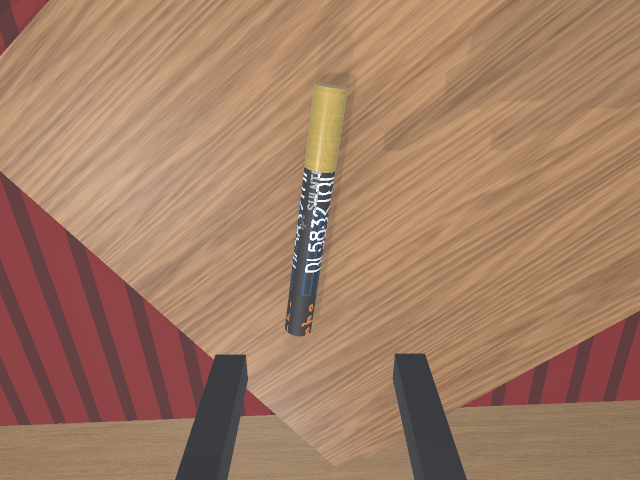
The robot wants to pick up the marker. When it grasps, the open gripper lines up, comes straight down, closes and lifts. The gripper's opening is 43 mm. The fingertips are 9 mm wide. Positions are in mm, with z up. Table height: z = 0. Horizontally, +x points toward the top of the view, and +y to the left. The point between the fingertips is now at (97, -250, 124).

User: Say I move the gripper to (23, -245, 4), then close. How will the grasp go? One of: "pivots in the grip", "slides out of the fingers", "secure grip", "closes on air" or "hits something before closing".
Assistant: secure grip

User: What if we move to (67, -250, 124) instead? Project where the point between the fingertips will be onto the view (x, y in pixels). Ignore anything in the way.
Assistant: (320, 433)

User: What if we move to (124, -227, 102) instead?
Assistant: (249, 248)

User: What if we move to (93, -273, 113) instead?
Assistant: (392, 350)

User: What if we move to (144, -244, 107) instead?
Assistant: (300, 193)
